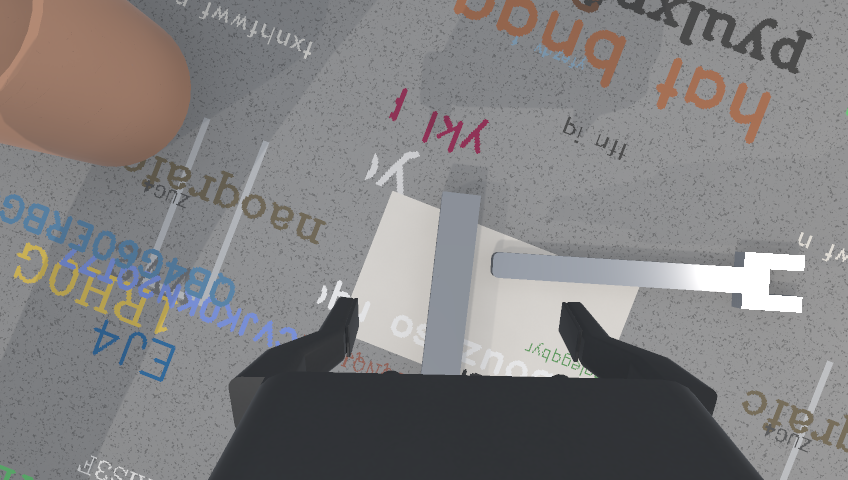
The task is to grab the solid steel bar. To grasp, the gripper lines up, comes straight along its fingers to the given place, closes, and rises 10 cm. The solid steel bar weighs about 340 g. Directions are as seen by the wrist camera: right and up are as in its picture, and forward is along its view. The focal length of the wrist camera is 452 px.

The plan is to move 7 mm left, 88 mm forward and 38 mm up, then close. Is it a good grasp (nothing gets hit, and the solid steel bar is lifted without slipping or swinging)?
Yes
